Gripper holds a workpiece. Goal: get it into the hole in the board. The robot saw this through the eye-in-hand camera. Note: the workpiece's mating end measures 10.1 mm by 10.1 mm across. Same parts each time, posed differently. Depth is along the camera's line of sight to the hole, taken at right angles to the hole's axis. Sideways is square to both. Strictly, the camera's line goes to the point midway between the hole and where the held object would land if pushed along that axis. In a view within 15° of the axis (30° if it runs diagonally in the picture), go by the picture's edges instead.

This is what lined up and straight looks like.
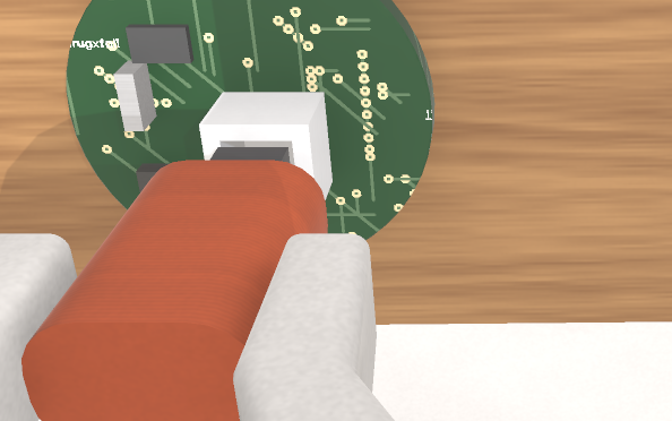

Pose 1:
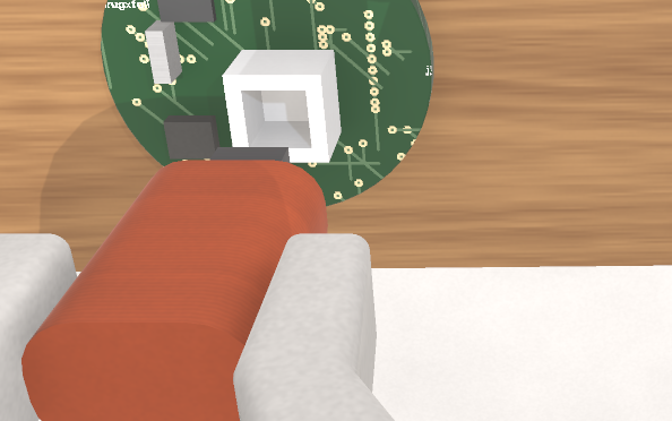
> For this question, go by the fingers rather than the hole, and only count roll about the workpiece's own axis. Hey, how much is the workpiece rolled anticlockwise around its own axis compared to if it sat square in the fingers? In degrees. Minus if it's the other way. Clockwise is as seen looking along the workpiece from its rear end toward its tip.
0

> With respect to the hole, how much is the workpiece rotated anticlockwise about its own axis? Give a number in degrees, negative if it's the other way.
0

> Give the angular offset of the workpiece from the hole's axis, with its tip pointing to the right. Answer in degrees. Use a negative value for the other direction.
0

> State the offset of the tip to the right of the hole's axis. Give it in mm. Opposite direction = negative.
1.6

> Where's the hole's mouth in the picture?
(276, 119)

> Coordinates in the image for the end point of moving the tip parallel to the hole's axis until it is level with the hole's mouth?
(286, 123)

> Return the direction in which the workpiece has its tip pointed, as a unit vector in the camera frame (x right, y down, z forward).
[0.00, -0.42, 0.91]
